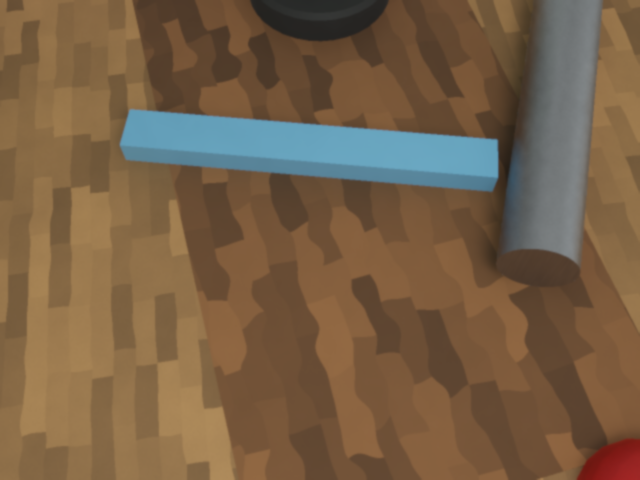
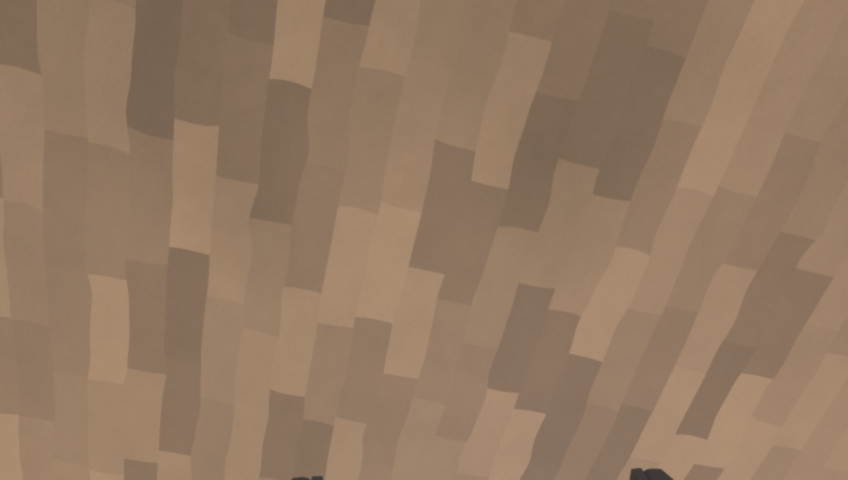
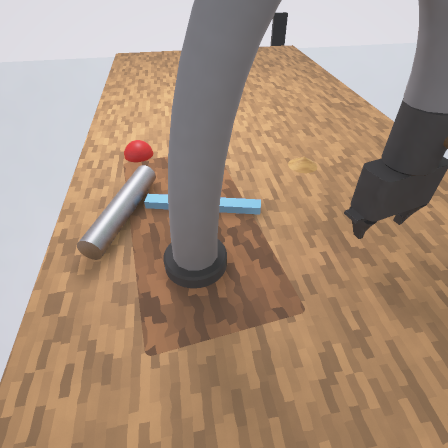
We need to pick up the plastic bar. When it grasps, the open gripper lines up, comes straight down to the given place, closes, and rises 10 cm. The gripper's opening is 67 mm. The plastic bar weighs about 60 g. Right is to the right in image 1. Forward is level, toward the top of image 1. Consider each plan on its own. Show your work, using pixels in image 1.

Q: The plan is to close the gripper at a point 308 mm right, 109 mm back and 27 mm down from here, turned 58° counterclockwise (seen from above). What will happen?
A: Open fingertips: (396, 209) and (410, 105)
Their height above the table: 11 mm
Way in: clear.
The fingers overlap it by 3 mm from their tips.
Width at the pads: 24 mm
Once gripped, the pads press on it head-on.
Weight: about 60 g
Center of mass: (309, 150), 51 mm horizontally from the middle of where it's gripped
The pads can hold that.
Answer: It's held firmly, and lifts cleanly.

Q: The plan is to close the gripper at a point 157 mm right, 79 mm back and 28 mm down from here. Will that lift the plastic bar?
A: Open fingertips: (67, 132) and (184, 94)
Their height above the table: 10 mm
Way in: clear.
The fingers overlap it by 4 mm from their tips.
They only catch its edge, so the first finger pushes it aside.
Answer: No.

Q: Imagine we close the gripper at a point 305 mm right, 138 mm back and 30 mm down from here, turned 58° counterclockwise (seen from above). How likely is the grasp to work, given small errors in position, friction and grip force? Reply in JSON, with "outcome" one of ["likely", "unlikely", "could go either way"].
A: Open fingertips: (392, 263) and (407, 152)
Their height above the table: 8 mm
Way in: a finger hits the plastic bar at (398, 142).
Answer: {"outcome": "unlikely"}
